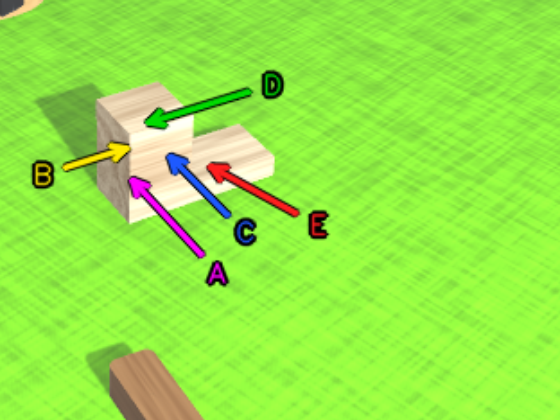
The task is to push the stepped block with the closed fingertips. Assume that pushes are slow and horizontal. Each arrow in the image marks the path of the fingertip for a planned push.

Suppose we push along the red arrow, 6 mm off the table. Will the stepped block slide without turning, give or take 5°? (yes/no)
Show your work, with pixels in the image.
The push goes from (295, 213) to (211, 166).
In the image, it goes mostly left.
The center of mass is at (161, 154). Projected to the push's height, it's at (160, 178).
The push's line passes above the center of mass.
Pushing left, above the center of mass, turns it counterclockwise.
Answer: no
